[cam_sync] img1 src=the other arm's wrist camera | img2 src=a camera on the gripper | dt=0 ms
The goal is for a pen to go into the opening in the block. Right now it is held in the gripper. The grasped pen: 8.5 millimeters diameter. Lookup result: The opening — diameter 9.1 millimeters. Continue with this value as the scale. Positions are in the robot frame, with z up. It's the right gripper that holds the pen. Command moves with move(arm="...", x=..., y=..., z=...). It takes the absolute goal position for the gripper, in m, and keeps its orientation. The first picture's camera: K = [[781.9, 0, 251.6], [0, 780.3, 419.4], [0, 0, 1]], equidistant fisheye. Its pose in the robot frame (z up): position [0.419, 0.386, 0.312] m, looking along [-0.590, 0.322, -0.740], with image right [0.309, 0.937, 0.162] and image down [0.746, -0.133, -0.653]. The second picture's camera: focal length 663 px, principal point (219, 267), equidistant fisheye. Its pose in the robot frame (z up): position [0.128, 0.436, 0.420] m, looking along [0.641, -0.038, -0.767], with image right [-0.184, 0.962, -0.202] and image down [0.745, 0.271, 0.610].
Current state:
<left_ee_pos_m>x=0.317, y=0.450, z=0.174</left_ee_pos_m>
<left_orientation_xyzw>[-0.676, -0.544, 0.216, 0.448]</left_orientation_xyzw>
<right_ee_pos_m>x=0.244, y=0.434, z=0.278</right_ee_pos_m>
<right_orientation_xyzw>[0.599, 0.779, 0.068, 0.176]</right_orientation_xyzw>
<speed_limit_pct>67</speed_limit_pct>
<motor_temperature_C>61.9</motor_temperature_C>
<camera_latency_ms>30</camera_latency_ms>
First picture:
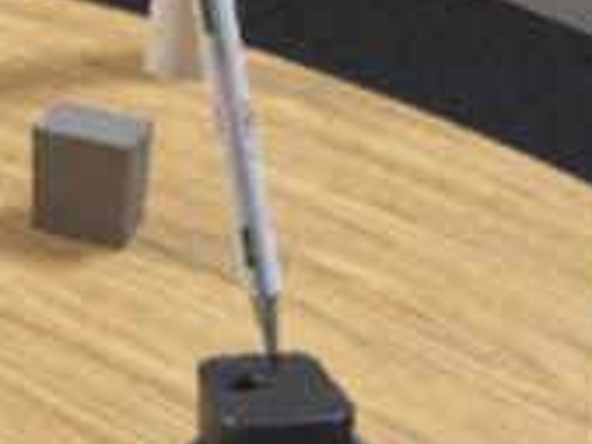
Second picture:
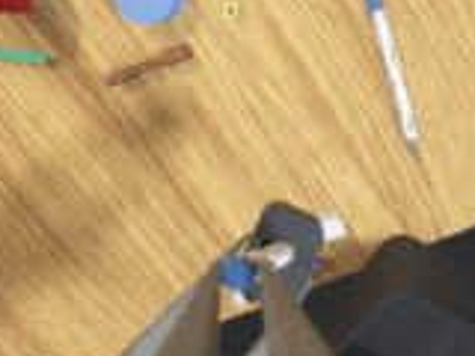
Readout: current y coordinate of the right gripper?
0.434
